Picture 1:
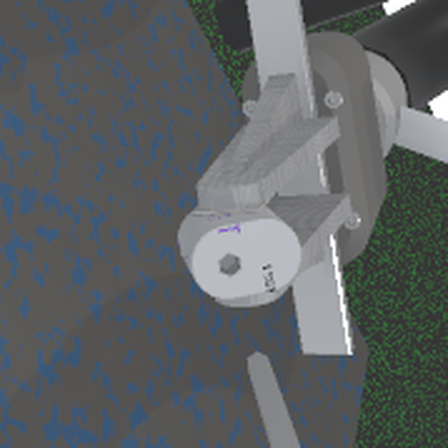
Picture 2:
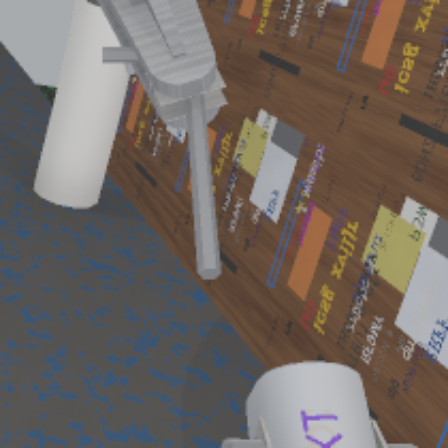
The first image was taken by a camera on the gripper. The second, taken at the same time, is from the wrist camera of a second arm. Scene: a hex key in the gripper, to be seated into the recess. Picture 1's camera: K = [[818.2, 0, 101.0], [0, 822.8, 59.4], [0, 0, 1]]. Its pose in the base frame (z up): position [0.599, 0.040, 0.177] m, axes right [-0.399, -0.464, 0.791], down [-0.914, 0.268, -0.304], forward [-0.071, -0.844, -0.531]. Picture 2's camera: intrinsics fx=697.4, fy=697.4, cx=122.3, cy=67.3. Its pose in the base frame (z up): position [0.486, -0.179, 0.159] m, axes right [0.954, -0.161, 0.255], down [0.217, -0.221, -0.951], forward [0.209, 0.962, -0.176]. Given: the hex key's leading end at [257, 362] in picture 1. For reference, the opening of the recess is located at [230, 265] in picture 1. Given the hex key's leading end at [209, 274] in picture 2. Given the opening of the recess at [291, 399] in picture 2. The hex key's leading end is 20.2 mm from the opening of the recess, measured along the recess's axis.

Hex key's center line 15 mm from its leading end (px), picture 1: [271, 404]
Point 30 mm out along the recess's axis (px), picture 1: [271, 323]
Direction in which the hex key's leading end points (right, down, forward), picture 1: [0.05, -0.05, 1.00]
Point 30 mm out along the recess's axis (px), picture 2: [264, 222]
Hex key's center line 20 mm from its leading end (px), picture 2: [202, 183]
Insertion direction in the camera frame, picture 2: [-0.01, 0.72, -0.70]
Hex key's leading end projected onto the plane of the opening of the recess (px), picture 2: [220, 400]
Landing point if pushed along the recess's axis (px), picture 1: [231, 318]
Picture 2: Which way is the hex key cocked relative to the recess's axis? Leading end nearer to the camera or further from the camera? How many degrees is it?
6° nearer
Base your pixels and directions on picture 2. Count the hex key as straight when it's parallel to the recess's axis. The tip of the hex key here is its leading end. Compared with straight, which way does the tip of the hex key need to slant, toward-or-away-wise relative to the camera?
Away from the camera
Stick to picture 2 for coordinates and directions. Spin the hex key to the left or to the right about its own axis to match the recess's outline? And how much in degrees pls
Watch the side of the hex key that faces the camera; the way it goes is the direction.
Hard to tell from this view: somewhere between 4° left and 25° right. I'd look again from closer, or from another side.
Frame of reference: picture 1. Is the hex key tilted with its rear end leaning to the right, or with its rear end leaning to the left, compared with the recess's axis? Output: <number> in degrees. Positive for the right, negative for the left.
-6
